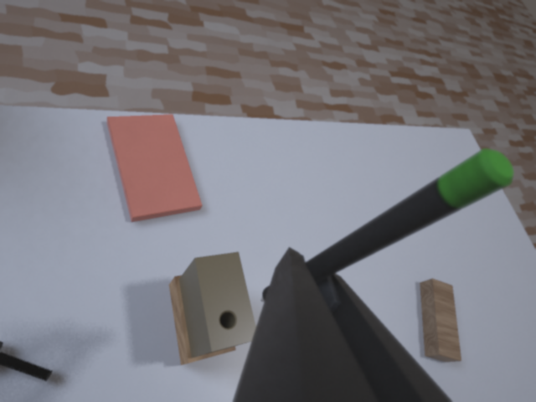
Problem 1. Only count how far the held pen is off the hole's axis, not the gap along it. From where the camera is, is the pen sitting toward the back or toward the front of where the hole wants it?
back
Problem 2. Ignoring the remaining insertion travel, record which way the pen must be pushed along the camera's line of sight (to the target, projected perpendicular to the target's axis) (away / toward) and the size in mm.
Toward, 0.9 mm
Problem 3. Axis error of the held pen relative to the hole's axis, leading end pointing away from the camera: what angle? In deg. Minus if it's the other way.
0
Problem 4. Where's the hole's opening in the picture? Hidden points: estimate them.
(228, 319)
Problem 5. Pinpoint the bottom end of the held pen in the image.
(261, 300)
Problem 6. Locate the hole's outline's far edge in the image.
(234, 316)
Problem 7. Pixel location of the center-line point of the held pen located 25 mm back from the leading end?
(287, 285)
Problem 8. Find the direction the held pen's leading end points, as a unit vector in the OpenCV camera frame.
[-0.38, 0.44, 0.81]
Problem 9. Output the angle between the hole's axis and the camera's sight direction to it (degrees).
19
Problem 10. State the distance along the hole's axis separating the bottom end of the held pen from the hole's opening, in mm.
43.9
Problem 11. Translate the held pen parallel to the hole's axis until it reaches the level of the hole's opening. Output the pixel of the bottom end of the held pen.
(229, 317)
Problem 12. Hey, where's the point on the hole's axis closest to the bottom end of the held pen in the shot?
(260, 302)
